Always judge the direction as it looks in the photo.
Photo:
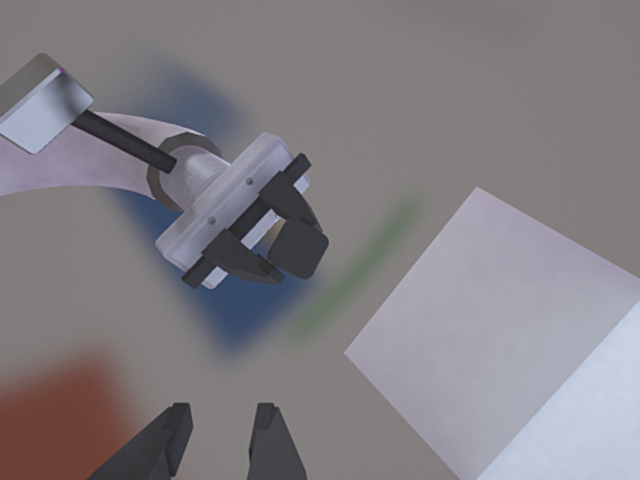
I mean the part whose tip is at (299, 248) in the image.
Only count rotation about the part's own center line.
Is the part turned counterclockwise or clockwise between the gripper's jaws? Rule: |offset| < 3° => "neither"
Counterclockwise

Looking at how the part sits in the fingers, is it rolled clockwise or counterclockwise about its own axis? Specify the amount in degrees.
Counterclockwise, 13°

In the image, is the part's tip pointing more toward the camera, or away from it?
Toward
